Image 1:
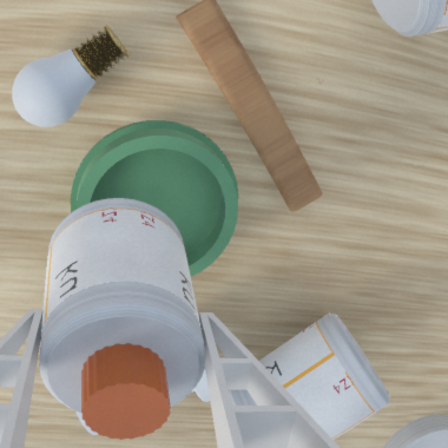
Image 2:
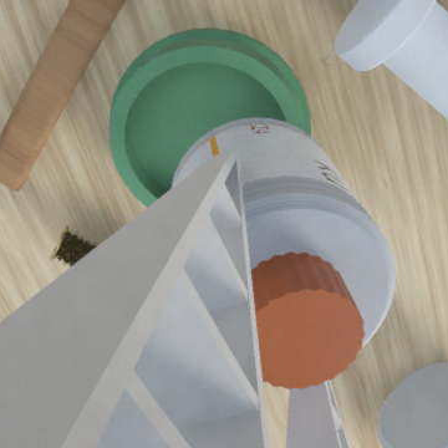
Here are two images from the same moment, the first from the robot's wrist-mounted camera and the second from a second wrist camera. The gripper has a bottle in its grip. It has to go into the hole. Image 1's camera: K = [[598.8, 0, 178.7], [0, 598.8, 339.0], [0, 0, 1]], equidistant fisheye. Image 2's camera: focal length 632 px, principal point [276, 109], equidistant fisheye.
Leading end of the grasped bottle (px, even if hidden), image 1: [116, 252]
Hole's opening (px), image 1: [157, 214]
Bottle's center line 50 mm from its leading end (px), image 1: [123, 378]
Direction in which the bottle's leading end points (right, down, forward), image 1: [-0.11, -0.70, 0.71]
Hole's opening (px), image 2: [205, 142]
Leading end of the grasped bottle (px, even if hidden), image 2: [253, 194]
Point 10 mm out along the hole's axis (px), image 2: [202, 158]
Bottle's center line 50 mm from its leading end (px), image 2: [291, 306]
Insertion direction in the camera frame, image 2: [-0.01, -0.33, 0.94]
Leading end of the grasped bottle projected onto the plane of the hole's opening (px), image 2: [254, 175]
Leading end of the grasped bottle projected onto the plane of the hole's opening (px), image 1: [115, 237]

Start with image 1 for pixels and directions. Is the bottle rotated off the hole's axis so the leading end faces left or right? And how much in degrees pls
Right, 1 degree

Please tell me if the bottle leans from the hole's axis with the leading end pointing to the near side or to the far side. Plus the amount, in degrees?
Near side, 10 degrees

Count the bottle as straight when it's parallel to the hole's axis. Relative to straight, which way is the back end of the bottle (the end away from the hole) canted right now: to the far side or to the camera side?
Far side

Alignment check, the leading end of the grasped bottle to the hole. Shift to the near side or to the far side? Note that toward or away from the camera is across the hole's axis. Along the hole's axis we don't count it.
Near side

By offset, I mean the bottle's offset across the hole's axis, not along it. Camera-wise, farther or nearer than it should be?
Farther

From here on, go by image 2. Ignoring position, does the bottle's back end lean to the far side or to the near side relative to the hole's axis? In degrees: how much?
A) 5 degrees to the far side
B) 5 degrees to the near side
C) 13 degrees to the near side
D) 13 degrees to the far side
B
